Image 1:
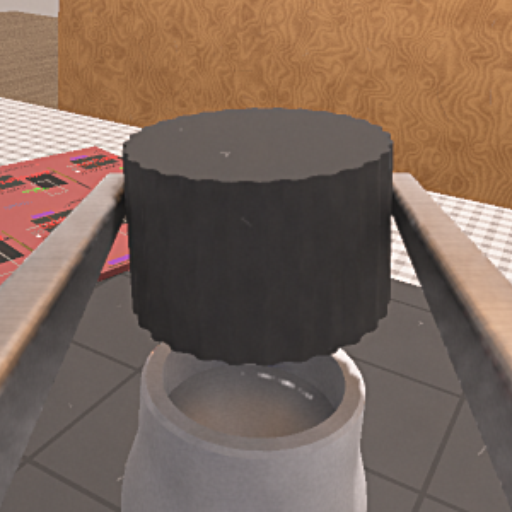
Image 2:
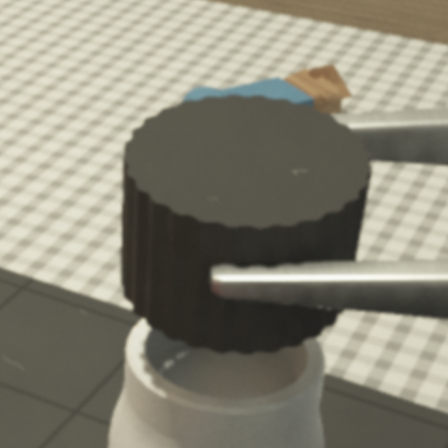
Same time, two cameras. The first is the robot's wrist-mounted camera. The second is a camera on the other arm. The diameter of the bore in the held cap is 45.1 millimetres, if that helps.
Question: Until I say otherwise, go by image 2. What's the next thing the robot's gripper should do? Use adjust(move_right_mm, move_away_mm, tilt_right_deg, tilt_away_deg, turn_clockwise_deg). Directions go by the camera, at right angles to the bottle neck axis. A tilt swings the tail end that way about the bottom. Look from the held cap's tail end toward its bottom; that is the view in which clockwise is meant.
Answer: adjust(-0.1, -0.2, 0, 6, 0)
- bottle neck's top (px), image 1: (253, 373)
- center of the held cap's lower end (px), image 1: (261, 291)
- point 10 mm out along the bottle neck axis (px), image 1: (257, 328)
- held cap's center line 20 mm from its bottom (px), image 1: (258, 193)
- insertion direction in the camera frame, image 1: [-0.07, 0.97, 0.24]
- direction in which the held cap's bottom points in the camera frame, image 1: [0.02, 0.98, 0.22]
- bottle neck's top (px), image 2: (225, 349)
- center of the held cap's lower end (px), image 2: (234, 280)
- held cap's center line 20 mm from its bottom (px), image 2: (242, 201)
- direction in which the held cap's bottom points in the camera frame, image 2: [0.02, 0.72, 0.69]
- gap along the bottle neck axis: 18.1 mm
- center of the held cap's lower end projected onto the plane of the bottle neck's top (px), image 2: (226, 349)
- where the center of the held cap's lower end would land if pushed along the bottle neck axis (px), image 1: (254, 374)
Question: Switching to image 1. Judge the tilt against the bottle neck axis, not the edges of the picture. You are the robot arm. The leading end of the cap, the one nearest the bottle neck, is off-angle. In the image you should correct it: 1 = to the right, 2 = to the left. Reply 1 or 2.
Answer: 2
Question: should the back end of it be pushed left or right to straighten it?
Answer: right
